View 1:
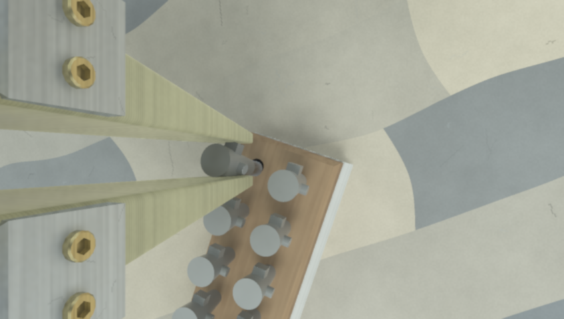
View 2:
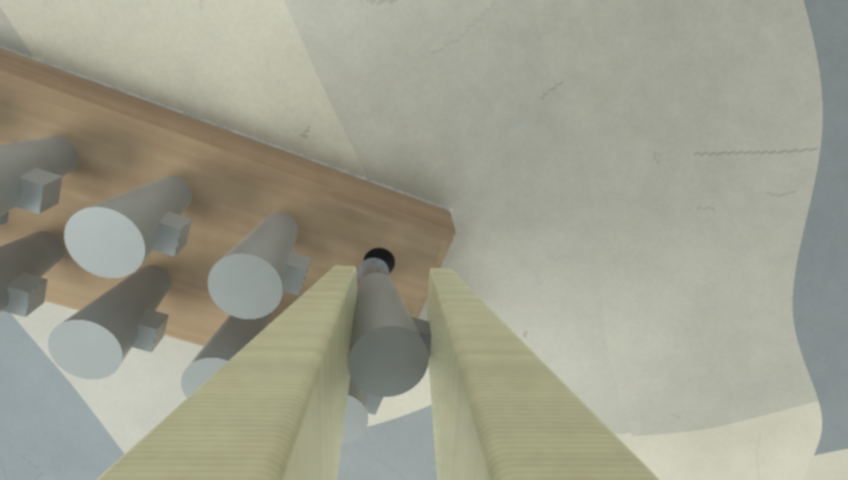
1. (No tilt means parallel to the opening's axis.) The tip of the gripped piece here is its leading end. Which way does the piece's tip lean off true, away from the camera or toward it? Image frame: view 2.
Away
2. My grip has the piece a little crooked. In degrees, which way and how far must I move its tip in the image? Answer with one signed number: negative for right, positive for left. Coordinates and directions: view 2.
-6°
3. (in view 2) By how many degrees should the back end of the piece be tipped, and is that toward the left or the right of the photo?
6°, toward the left.
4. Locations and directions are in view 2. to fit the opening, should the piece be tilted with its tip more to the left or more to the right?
right
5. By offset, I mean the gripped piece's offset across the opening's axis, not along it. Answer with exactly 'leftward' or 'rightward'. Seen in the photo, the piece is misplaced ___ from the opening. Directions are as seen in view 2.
leftward
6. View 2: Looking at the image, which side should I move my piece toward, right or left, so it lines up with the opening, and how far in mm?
Right, 1.0 mm
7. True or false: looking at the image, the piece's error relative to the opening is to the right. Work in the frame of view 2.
False
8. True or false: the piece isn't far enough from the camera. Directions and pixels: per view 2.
False
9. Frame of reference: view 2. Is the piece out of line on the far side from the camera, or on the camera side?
On the far side from the camera, 0.8 mm.
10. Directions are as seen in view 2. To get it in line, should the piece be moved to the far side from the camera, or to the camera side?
To the camera side, 0.8 mm.
